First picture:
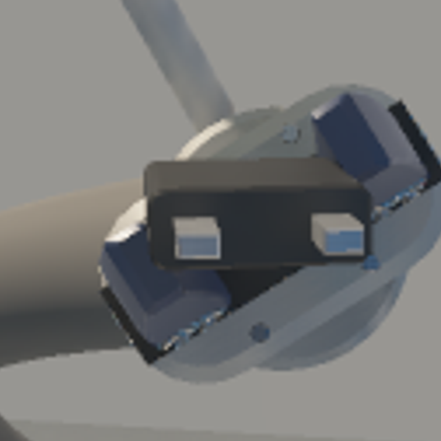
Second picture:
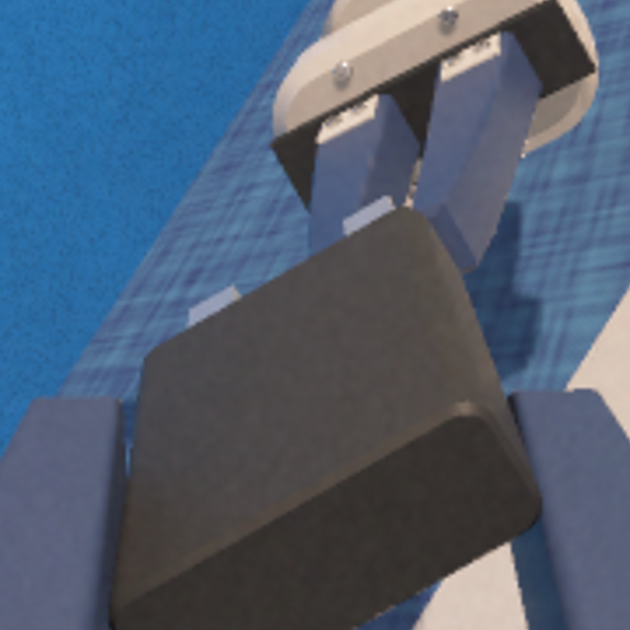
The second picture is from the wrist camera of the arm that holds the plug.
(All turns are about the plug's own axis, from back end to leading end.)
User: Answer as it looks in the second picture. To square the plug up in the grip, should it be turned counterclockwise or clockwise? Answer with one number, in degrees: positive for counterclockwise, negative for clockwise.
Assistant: -31
